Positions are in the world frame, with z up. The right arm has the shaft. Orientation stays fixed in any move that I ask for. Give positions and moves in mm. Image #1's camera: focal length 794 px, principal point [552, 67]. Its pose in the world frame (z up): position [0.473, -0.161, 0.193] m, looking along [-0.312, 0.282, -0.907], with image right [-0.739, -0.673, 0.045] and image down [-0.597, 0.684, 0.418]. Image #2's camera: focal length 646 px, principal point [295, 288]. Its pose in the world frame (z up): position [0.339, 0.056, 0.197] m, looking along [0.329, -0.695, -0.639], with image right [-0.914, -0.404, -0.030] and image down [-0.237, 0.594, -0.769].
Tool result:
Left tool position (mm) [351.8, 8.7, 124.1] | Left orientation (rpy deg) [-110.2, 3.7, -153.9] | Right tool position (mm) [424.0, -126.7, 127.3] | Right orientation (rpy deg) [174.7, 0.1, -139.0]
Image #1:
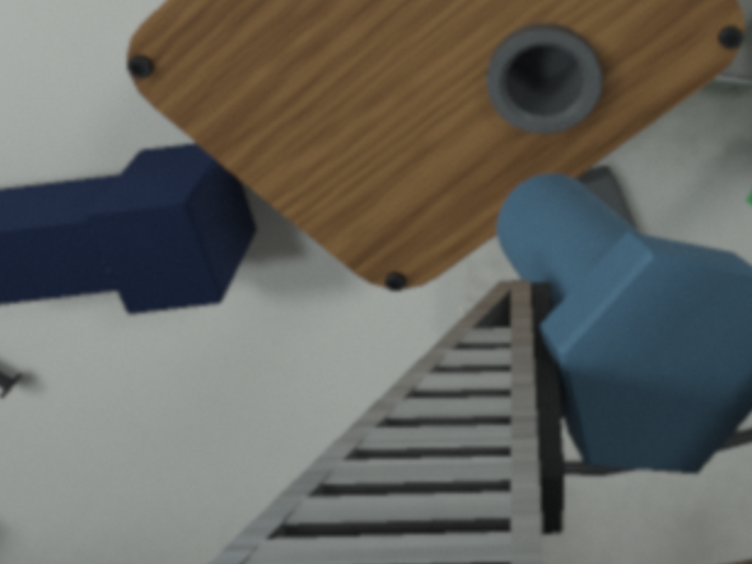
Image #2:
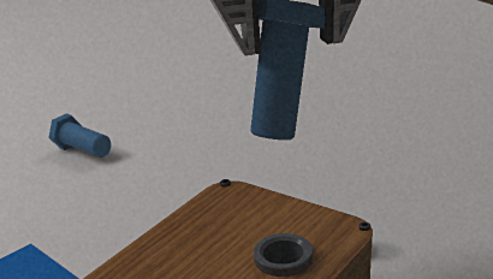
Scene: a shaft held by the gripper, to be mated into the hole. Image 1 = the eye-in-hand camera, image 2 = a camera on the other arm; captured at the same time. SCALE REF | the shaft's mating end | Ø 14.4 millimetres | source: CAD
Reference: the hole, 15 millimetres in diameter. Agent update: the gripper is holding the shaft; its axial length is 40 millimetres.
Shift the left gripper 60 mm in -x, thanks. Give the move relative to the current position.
[-60.0, 0.0, 0.0]
